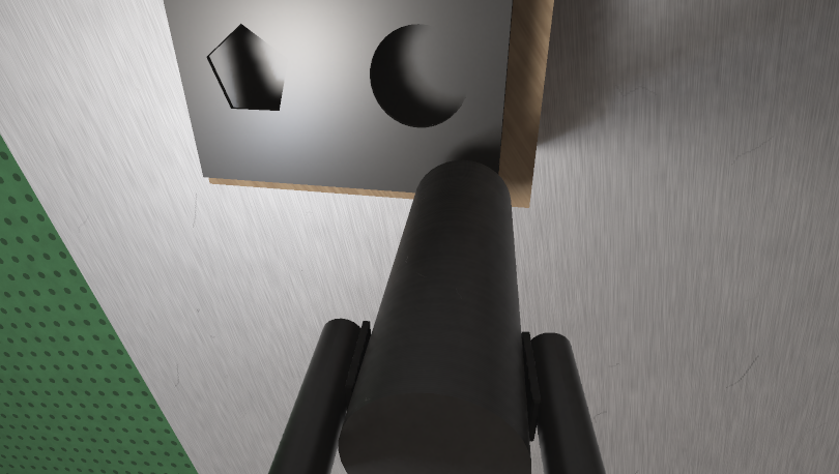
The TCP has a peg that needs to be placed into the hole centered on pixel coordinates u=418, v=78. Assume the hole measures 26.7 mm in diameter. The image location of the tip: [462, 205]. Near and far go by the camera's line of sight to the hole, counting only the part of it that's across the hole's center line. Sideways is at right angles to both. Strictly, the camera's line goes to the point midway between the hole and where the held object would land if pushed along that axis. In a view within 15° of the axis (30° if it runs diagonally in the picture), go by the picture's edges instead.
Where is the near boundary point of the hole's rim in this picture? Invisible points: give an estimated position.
[437, 28]

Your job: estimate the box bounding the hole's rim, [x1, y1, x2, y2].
[369, 24, 469, 127]

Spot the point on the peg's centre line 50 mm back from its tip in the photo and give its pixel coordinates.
[448, 325]

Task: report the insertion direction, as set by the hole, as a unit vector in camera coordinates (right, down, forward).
[0.19, -0.48, 0.86]

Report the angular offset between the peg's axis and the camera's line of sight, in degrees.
26.5 degrees

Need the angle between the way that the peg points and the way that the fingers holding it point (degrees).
2.7 degrees

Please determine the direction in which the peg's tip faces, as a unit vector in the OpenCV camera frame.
[0.14, -0.49, 0.86]

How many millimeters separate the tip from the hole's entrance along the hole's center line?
11 mm

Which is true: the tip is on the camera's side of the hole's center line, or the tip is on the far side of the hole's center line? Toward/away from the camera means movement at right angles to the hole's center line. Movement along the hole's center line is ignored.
far side

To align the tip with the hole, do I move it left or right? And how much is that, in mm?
left, 24 mm

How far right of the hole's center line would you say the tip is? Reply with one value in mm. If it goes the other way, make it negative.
24

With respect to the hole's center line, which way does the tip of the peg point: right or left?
left
